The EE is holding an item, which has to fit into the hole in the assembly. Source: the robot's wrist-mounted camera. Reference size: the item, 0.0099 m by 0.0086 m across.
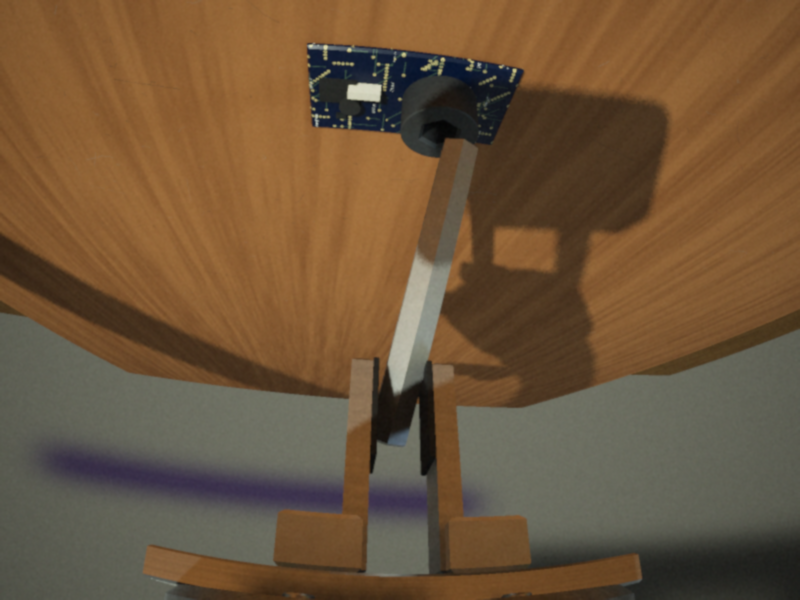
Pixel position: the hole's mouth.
[439, 134]
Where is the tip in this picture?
[460, 145]
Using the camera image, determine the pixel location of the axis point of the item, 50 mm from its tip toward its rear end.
[413, 336]
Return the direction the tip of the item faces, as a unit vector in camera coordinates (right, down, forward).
[0.25, -0.96, 0.13]
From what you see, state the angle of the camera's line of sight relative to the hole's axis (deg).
48.3°
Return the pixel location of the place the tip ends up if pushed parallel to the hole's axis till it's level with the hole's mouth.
[459, 122]
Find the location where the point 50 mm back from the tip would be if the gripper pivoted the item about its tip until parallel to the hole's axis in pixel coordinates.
[464, 334]
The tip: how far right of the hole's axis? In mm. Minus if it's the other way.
5
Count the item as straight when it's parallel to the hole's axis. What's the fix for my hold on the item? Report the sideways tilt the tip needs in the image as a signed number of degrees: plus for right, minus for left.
-13.4°
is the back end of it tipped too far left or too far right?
left
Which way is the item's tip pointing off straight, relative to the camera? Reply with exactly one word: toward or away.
toward
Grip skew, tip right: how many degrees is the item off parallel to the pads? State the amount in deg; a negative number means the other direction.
10.7
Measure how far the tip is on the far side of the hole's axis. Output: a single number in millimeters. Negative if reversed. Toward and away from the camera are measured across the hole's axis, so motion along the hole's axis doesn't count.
-5
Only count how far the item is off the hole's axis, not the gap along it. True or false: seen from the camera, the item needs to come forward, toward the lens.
False
